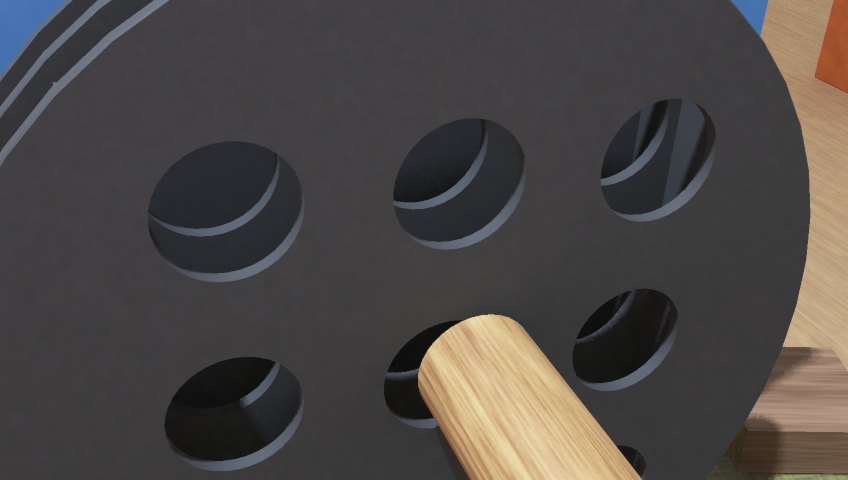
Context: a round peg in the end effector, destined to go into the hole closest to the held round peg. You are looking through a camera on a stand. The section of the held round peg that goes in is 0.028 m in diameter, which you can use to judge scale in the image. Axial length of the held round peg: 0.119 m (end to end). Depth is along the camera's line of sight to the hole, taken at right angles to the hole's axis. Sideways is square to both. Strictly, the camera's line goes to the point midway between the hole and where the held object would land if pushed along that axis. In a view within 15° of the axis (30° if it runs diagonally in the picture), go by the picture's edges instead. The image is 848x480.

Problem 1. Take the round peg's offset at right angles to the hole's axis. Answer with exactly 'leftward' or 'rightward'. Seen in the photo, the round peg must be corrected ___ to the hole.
leftward
